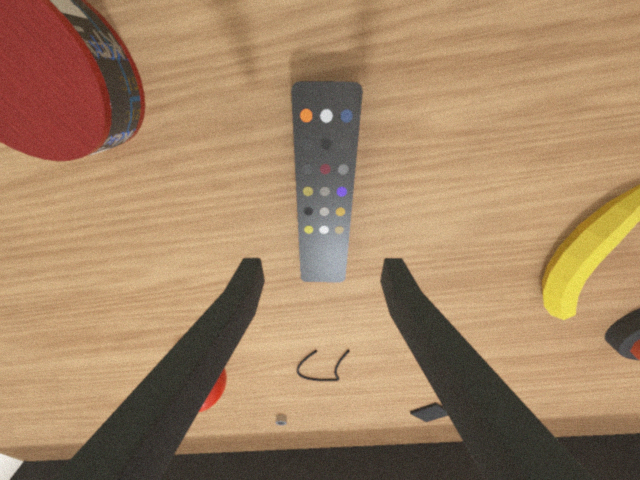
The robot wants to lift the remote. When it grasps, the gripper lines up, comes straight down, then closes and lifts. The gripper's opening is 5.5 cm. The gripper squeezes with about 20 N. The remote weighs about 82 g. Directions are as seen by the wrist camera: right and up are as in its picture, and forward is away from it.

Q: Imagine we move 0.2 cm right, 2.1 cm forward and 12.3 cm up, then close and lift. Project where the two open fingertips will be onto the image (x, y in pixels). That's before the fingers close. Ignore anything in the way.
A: (275, 44) and (375, 43)

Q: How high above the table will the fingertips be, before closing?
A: 0.6 cm

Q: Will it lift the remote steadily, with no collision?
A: No.
